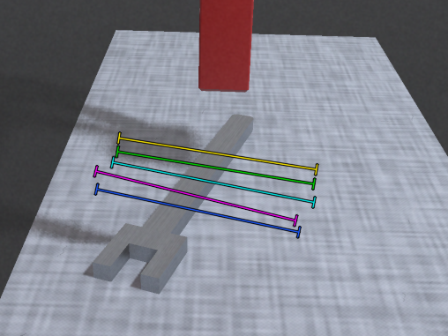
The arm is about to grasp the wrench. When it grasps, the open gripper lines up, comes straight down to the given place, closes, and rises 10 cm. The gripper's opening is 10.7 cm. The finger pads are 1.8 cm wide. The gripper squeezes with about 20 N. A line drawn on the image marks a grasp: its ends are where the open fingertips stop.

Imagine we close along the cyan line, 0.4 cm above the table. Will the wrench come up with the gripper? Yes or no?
Yes
